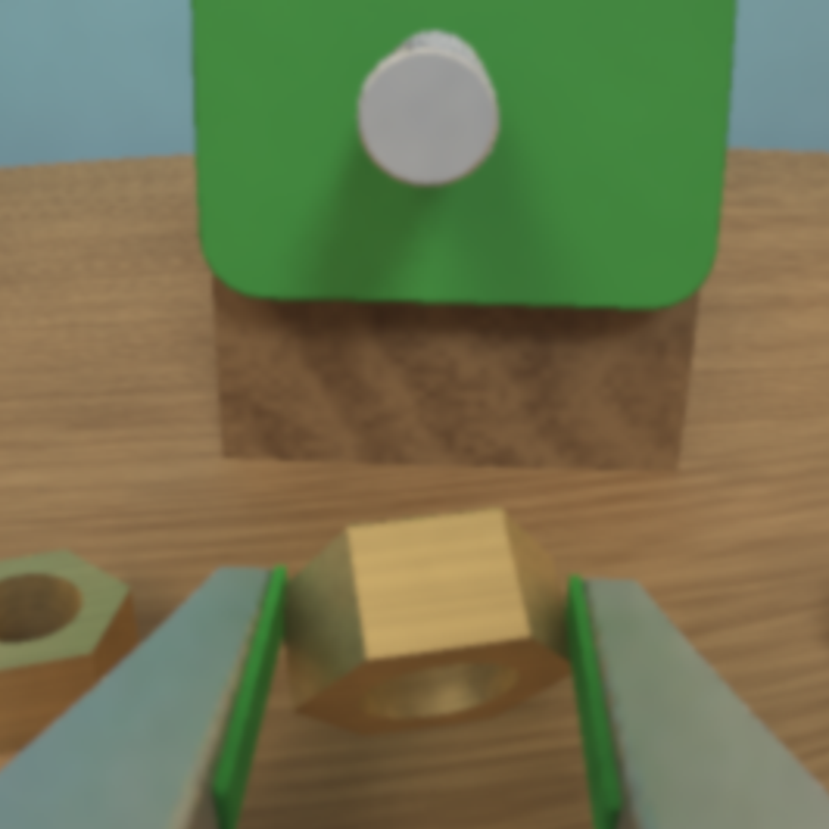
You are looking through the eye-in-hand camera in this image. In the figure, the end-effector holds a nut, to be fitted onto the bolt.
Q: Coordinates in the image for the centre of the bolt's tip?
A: (427, 118)

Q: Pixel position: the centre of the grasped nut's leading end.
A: (417, 572)

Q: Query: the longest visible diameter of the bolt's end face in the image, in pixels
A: 133

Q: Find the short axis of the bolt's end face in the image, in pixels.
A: 129

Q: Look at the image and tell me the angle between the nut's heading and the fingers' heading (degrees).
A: 33.7

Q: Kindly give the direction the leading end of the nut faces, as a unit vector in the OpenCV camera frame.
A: [-0.15, -0.80, 0.57]

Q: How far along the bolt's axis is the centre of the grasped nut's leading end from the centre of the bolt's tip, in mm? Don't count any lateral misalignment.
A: Unclear from nearly end-on: roughly 14 to 26 mm. A side view would settle it.

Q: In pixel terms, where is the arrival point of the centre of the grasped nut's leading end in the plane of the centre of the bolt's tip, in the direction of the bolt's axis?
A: (422, 485)

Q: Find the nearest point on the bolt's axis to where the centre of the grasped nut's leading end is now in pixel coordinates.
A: (422, 145)

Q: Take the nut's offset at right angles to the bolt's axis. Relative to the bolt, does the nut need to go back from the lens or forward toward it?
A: Forward toward the lens, 45 mm.

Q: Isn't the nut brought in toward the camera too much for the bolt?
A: No

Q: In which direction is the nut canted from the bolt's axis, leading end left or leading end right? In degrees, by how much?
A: 13.5° left

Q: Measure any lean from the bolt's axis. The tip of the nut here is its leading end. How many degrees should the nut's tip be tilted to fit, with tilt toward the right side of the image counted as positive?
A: 13.5°

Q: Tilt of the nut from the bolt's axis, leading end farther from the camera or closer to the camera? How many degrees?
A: 31.7° closer

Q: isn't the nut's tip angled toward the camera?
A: yes

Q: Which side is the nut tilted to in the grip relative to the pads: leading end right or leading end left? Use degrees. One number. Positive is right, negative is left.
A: -11.6
